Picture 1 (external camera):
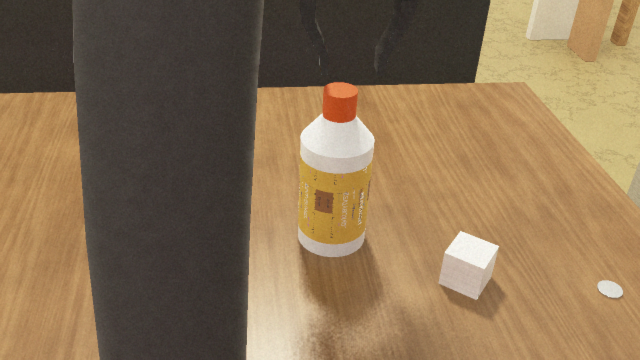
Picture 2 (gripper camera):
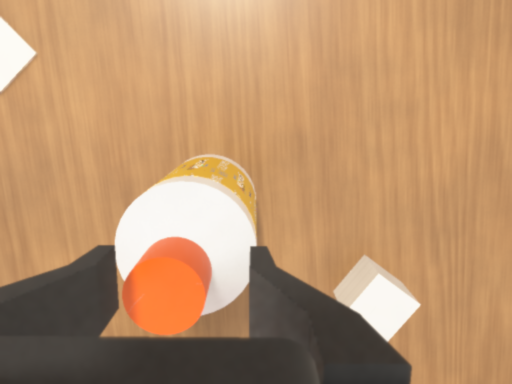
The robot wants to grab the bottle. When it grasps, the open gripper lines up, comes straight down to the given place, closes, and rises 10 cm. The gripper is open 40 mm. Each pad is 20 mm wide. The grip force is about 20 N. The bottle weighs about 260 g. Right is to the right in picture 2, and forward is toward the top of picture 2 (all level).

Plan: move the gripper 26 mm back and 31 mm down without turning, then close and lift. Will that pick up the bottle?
No

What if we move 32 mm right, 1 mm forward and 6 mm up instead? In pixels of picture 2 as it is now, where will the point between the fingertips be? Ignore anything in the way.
(291, 283)

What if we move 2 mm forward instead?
(183, 271)

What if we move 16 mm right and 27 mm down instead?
(240, 247)
